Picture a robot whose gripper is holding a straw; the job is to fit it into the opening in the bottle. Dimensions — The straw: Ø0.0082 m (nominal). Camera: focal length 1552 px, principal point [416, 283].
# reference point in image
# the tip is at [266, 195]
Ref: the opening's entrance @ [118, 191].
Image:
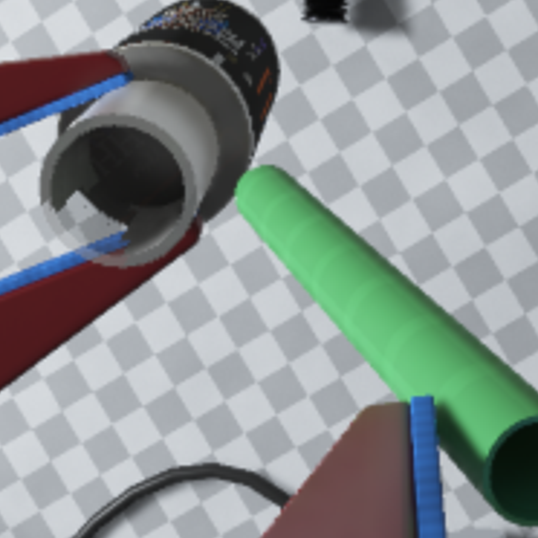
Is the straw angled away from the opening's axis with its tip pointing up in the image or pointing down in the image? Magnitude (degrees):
1 degree down

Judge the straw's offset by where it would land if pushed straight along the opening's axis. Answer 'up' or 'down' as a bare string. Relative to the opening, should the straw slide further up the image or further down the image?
down

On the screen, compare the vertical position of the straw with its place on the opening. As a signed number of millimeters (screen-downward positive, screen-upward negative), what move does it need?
+1.2 mm

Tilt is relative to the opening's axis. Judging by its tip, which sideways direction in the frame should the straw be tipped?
Right

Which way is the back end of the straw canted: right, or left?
It's canted right.
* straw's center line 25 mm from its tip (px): [306, 236]
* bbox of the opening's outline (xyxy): [51, 125, 184, 255]
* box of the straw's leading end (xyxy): [235, 164, 297, 226]
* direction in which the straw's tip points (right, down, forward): [-0.27, -0.24, 0.93]
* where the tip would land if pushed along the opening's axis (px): [270, 181]
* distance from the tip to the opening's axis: 0.0206 m
